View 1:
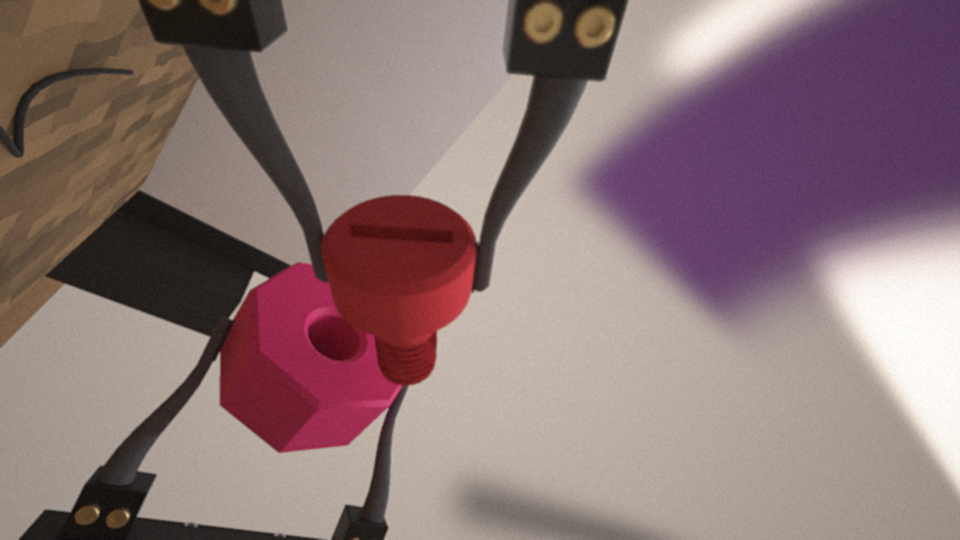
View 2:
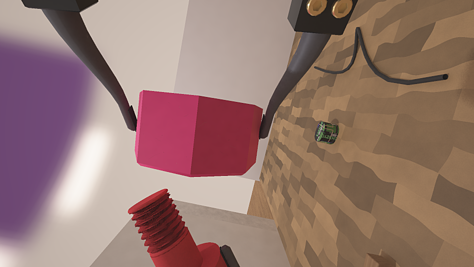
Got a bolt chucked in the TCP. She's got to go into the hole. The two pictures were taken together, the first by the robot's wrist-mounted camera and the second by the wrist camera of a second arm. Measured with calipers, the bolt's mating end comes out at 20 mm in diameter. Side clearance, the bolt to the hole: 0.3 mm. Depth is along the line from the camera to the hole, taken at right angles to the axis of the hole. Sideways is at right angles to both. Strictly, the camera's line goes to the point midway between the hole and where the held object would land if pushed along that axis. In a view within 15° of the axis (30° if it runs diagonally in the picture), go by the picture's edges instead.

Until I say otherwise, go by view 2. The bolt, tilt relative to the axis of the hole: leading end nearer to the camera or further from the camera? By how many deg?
13 degrees further
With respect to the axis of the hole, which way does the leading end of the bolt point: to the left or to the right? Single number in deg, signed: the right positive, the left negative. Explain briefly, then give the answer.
Leading end at (147, 198)
30 mm back along its center line: (176, 254)
If it were straight, that would be at (142, 257)
The difference has a component of 34.4 px to the right
At about 2.19 px/mm, that's 34.4 / 2.19 = 15.7 mm
Its tail end leans asin(15.7 / 30) = 32° that way, so its leading end points to the left
Answer: -32
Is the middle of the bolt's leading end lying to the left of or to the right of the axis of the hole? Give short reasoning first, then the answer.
Leading end at (147, 198), hole at (198, 161)
Gap along the axis ≈ 16.9 mm
Pushed straight in, it lands at (151, 164)
Its miss has a component of 46.6 px to the left
Scale that way ≈ 2.03 px/mm
Offset = 46.6 / 2.03 = 23.0 mm
Answer: Left
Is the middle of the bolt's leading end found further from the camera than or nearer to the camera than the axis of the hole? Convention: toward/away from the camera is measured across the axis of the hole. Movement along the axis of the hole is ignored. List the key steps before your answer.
View 2: leading end at (147, 198), hole at (198, 161)
View 1: leading end at (407, 361), hole at (337, 333)
Let g be the gap along the axis, d the offset away from view 2's camera, and s the offset to the right in view 2
s ≈ -23.0 mm
In view 2 it looks 19.6 mm out along the axis: 0.97 g - 0.24 d - 0.02 s = 19.6
In view 1 it looks 6.1 mm out along the axis: 0.7 g + 0.71 d - 0.1 s = 6.1
Solving: g = 16.9 mm, d = -11.3 mm
Answer: Nearer
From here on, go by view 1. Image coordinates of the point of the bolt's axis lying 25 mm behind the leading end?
(405, 314)
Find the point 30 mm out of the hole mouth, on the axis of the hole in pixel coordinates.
(378, 282)
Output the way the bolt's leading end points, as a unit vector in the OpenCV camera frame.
[-0.08, 0.72, 0.69]
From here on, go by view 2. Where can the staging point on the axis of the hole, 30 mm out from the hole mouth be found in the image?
(192, 213)
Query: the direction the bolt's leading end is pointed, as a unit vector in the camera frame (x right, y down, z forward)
[-0.45, -0.89, -0.01]
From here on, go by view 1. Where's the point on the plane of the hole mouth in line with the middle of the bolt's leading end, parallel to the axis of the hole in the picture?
(382, 386)
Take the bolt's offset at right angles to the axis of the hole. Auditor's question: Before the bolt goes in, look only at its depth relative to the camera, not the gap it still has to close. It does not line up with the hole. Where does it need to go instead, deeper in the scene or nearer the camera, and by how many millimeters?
Deeper in the scene, 5.0 mm
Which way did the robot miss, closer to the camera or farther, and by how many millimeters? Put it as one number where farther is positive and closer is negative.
-5.0 mm
